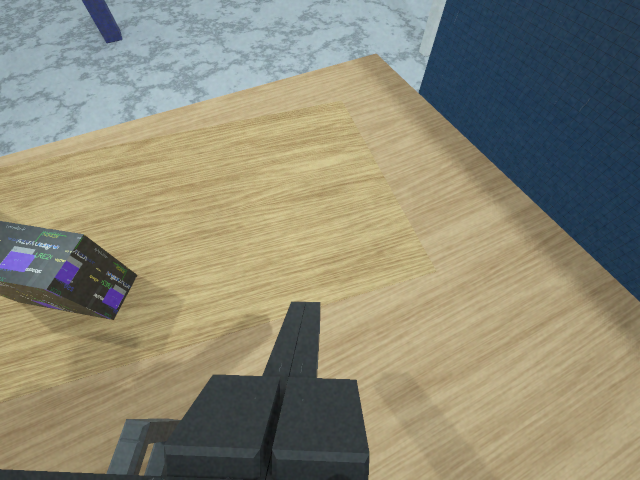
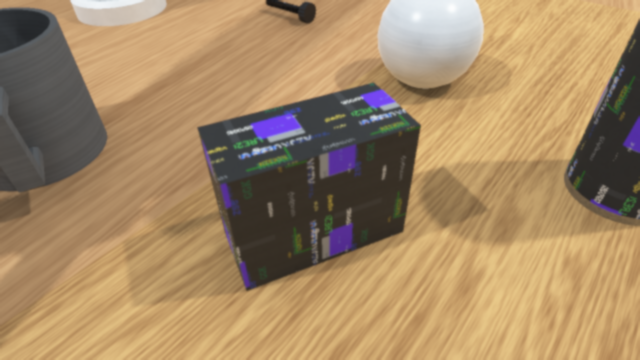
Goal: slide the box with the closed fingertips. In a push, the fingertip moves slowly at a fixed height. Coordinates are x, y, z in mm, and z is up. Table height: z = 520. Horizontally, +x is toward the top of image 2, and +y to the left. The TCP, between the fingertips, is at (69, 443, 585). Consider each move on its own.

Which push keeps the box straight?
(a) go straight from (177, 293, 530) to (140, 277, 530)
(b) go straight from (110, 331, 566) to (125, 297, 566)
(b)

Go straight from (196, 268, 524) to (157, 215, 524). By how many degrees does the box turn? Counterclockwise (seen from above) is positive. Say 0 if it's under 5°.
-28

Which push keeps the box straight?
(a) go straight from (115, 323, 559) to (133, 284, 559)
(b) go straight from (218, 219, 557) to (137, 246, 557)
(a)
